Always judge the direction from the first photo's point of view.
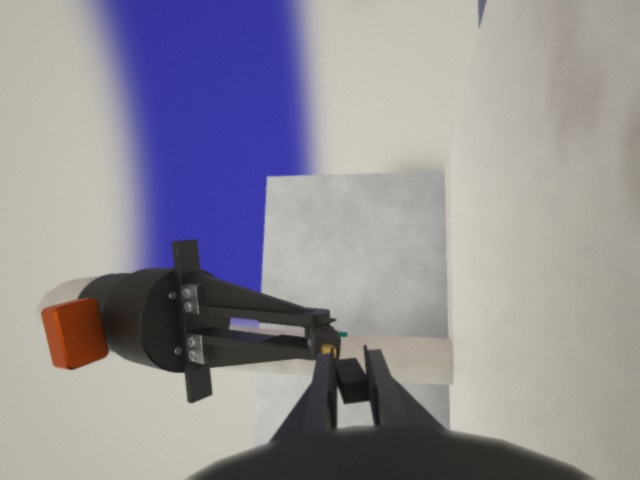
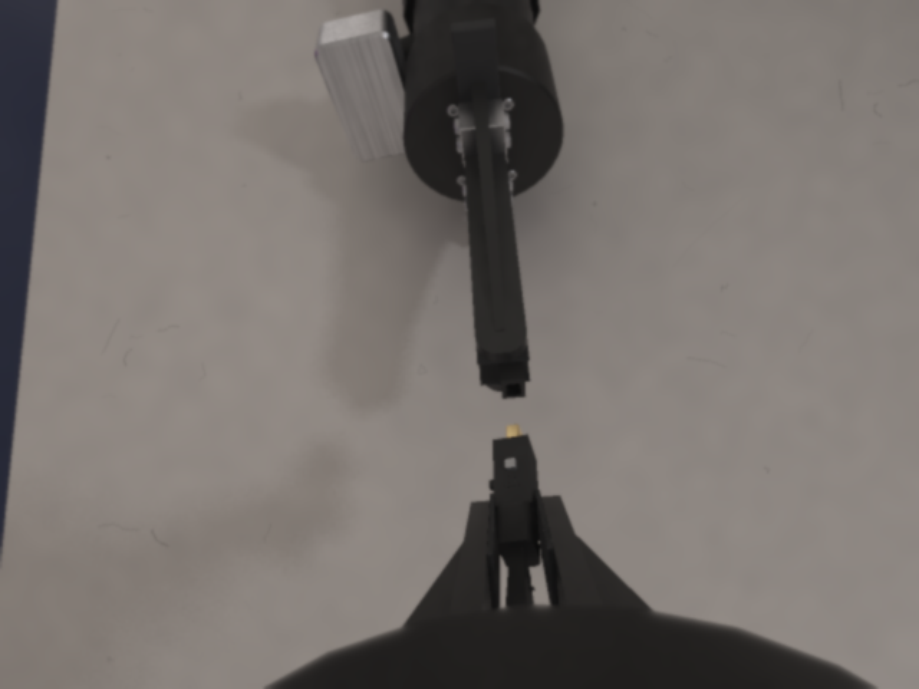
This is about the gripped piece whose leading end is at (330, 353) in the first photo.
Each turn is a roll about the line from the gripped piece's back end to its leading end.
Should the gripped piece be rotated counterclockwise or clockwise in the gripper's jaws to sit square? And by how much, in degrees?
Counterclockwise, 10°
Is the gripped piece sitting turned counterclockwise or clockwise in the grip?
Clockwise
